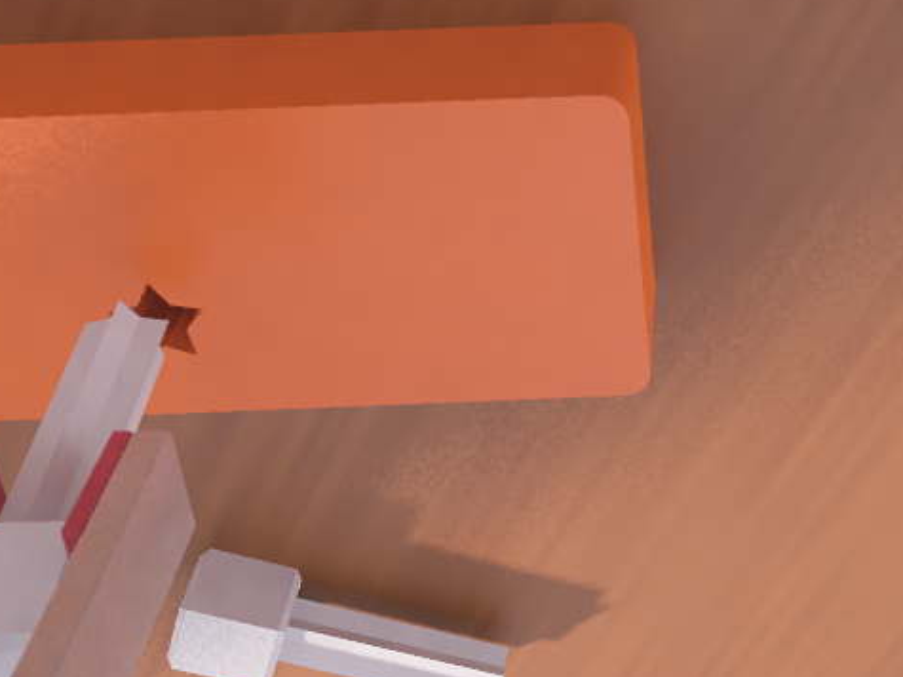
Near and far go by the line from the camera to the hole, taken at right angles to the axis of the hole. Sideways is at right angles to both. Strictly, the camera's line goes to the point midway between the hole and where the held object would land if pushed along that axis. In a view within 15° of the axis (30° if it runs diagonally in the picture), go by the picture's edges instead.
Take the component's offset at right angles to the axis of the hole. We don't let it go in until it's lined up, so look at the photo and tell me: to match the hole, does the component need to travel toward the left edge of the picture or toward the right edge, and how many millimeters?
Toward the right edge, 2 mm

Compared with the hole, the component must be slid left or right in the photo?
Right

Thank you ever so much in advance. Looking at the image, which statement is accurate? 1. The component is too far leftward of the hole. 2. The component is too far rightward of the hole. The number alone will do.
1

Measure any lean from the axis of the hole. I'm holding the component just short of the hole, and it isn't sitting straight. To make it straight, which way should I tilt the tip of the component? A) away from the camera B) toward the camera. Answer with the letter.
A

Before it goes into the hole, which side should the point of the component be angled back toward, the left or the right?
It should be angled back toward the right.

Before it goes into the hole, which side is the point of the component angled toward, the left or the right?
It's angled toward the left.

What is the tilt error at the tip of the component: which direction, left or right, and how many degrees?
Left, 4°

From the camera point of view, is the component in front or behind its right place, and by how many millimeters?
In front, 3 mm
